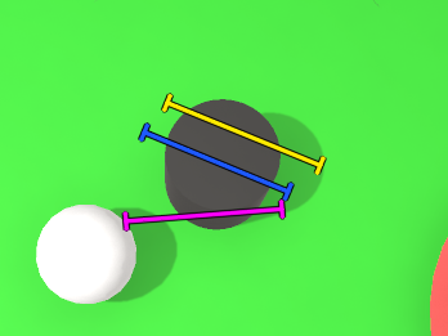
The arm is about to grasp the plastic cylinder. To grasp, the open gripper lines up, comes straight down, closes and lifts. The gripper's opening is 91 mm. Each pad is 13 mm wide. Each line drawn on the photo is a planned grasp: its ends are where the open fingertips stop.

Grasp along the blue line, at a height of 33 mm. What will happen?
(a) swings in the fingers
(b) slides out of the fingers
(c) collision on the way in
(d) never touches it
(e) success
e
